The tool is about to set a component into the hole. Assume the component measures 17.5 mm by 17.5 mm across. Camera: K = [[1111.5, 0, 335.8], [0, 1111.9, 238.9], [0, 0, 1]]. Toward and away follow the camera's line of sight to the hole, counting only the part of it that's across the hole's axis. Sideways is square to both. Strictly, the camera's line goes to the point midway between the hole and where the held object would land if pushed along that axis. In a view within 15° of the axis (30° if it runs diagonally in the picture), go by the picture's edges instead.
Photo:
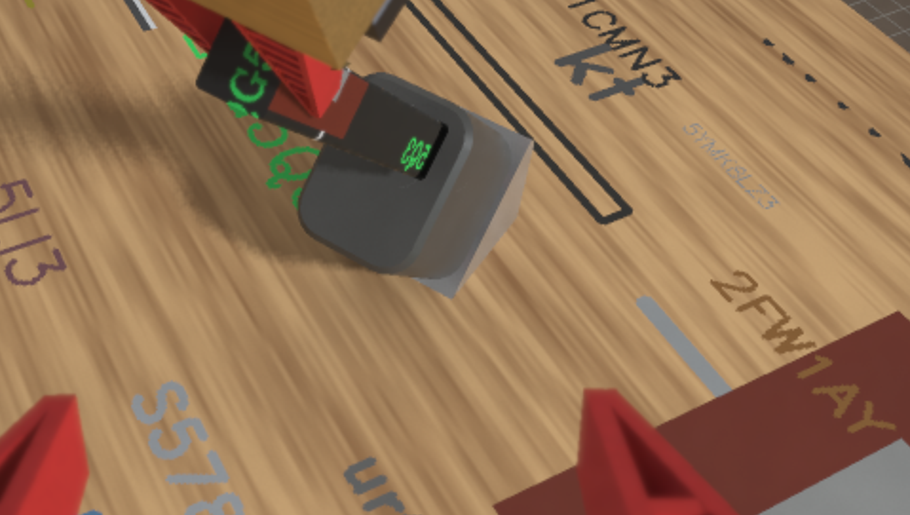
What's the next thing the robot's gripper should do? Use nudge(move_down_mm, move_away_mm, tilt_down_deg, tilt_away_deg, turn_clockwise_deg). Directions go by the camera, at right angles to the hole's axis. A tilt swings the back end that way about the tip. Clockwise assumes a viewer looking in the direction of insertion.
nudge(0.0, 0.1, 0, 0, 0)
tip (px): (403, 138)
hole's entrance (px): (410, 141)
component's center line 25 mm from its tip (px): (375, 124)
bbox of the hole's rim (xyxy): [371, 101, 450, 182]
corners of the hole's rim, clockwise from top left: (398, 101), (450, 126), (423, 182), (371, 156)
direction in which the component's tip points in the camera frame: [0.36, 0.06, 0.93]
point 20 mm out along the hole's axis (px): (389, 131)
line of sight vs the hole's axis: 19.4°
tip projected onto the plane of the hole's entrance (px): (411, 141)
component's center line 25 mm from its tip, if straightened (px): (374, 124)
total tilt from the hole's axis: 0.4°
